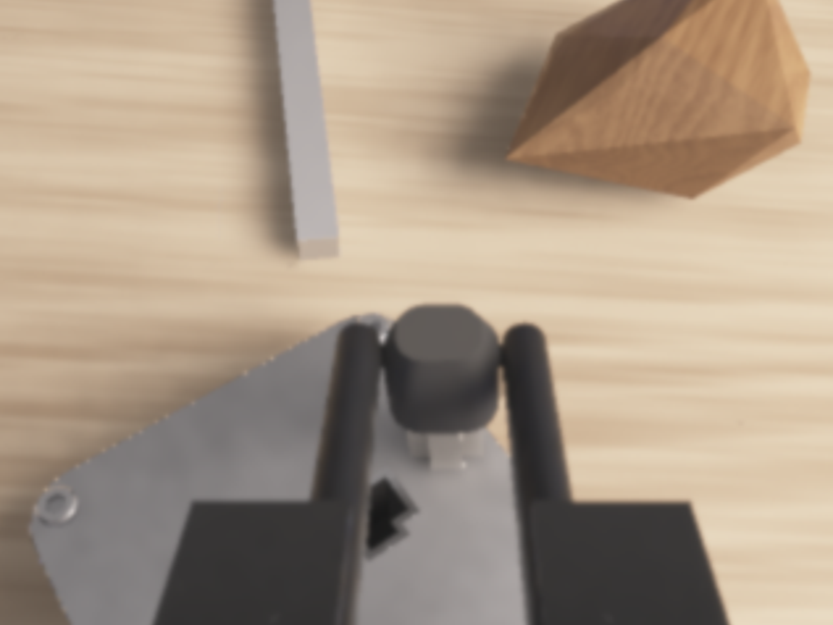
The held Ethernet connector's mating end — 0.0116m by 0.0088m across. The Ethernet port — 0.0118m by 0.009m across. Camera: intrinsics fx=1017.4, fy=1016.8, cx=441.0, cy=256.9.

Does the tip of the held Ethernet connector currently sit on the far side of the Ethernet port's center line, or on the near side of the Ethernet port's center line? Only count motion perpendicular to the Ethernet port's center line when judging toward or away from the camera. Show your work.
Tip at (447, 437), Ethernet port at (365, 513)
Gap along the axis ≈ 0.6 mm
Pushed straight in, it lands at (447, 439)
Its miss has a component of 68.3 px to the far side
Scale that way ≈ 5.86 px/mm
Offset = 68.3 / 5.86 = 11.7 mm
=> far side

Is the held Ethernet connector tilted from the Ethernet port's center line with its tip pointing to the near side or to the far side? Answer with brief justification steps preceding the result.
Tip at (447, 437)
30 mm back along its center line: (440, 349)
If it were straight, that would be at (448, 336)
The difference has a component of 12.6 px to the near side
At about 6.19 px/mm, that's 12.6 / 6.19 = 2.0 mm
Its back end leans asin(2.0 / 30) = 4° that way, so its tip points to the far side
=> far side

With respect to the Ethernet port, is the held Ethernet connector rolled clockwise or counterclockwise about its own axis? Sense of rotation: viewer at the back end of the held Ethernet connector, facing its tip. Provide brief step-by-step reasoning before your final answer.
Across its tip, its midline runs from (411, 437) to (483, 436)
Matched to the Ethernet port, that would run from (417, 457) to (476, 417)
So it's rolled about 35° clockwise
=> clockwise

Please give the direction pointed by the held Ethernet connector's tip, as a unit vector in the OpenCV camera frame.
[0.04, 0.55, 0.84]

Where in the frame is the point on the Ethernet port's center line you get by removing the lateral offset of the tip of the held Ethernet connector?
(365, 511)
